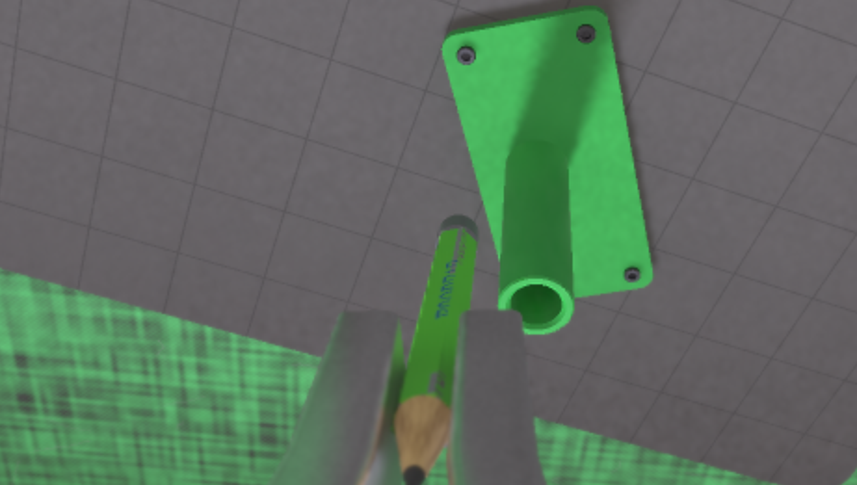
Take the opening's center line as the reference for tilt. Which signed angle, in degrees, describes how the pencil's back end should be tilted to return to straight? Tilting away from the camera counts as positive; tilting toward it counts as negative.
+21°
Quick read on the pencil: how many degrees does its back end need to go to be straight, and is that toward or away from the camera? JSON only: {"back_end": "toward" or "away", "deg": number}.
{"back_end": "away", "deg": 21}
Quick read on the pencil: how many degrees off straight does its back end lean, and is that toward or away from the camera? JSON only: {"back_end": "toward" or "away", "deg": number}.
{"back_end": "toward", "deg": 21}
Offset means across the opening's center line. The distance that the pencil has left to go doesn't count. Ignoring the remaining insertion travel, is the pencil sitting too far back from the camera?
No.
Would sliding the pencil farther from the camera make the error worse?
No
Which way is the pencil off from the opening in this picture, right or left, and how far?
Left, 16.0 mm
